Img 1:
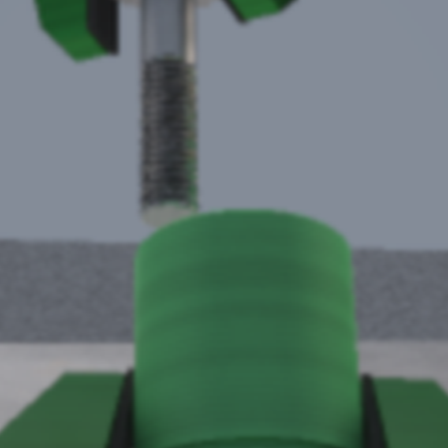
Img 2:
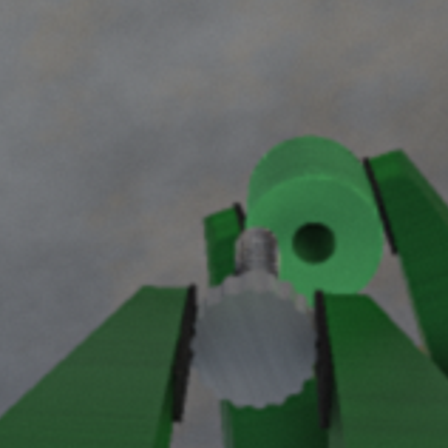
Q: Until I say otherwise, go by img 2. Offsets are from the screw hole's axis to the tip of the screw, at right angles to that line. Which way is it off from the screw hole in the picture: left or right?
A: Left
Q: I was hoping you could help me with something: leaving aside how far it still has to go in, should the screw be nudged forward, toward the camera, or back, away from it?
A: back
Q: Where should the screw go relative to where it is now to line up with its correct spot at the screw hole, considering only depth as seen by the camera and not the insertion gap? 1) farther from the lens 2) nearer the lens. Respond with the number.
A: 1
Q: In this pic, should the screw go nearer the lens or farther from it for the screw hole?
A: Farther
